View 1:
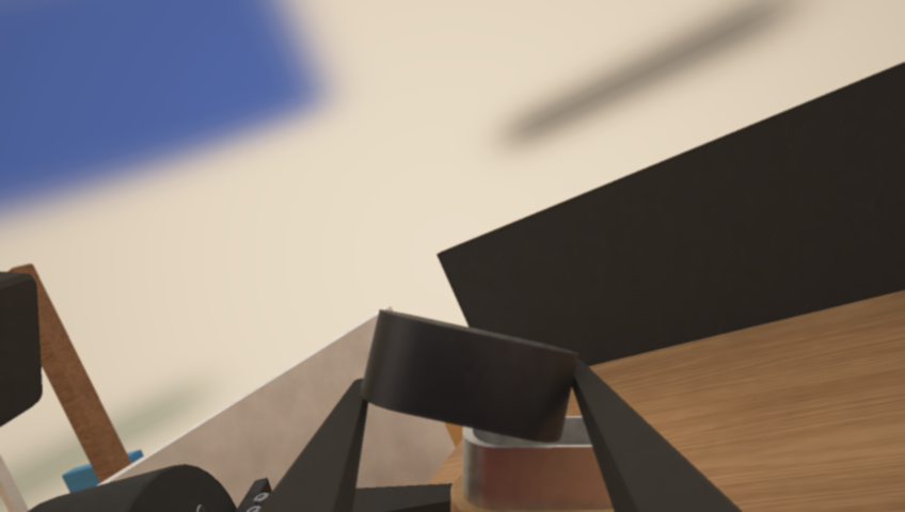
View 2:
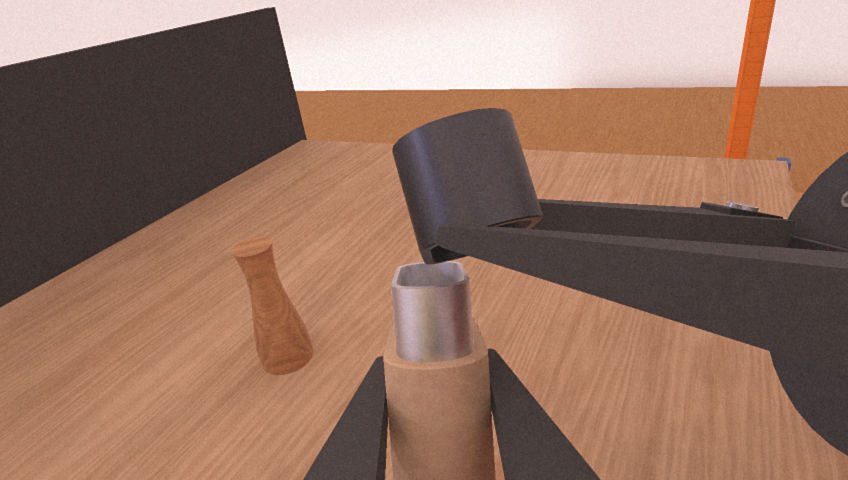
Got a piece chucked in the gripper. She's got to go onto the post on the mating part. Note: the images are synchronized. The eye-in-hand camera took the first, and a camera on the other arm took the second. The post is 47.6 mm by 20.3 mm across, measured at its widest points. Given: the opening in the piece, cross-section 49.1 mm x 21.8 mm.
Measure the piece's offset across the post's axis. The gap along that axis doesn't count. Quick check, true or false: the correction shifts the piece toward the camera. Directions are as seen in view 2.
False
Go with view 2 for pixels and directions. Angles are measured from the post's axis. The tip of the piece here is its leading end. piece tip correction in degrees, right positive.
-11.8
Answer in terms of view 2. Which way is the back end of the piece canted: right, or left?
It's canted left.
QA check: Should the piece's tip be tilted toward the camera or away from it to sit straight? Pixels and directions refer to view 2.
The tip should be tilted 12.4° away from the camera.
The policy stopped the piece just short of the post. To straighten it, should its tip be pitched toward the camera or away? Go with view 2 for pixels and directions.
Its tip should be pitched away from the camera.
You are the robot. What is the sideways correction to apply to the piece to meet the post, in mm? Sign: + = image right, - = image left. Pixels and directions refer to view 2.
-12.6 mm
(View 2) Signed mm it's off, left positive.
-12.6 mm
